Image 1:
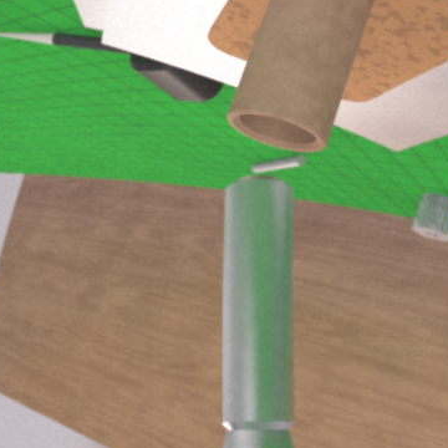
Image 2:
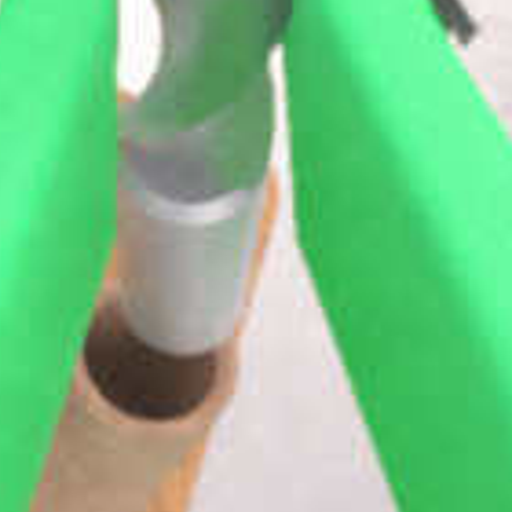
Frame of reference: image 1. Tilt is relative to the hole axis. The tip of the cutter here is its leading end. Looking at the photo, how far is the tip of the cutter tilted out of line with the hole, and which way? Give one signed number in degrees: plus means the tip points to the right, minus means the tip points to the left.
-15°

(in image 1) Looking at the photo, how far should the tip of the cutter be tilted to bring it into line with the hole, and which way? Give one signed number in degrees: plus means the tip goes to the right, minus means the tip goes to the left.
15°

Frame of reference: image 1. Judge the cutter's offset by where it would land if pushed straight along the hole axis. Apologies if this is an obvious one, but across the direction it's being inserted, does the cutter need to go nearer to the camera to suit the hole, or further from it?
nearer

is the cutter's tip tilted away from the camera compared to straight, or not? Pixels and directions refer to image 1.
yes
